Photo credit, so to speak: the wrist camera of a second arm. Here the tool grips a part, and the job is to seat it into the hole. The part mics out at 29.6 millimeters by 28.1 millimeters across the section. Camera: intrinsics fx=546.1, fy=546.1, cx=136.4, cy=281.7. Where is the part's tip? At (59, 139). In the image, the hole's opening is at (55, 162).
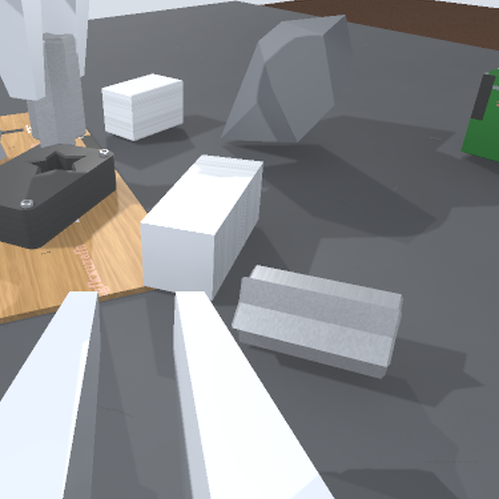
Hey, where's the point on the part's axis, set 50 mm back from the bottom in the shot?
(45, 40)

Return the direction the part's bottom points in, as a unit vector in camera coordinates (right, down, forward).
[0.05, 0.82, 0.56]

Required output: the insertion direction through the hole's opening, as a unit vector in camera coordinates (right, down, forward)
[0.05, 0.82, 0.56]

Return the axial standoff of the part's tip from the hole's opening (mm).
13.7 mm

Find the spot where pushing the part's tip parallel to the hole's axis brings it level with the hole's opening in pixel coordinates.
(62, 163)

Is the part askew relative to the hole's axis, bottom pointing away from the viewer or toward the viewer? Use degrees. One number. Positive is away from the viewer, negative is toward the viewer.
0

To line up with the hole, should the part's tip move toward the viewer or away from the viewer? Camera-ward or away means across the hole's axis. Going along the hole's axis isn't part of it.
away

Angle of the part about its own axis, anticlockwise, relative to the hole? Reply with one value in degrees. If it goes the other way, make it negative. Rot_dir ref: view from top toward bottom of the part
-2
